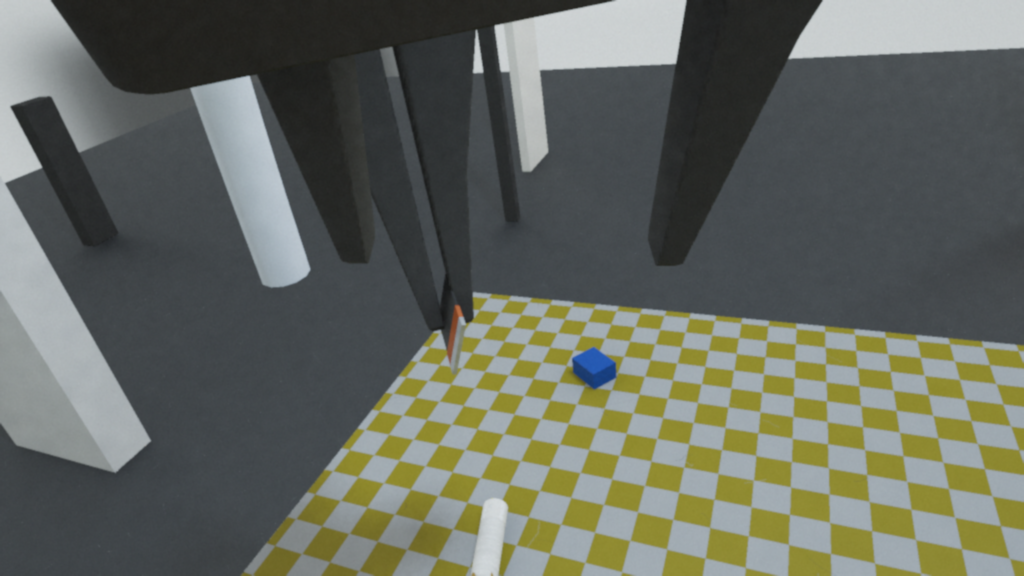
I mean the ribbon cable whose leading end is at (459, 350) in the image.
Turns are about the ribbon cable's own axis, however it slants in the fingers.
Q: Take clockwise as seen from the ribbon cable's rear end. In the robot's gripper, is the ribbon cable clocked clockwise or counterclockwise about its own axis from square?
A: Counterclockwise

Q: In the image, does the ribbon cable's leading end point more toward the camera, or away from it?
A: Toward
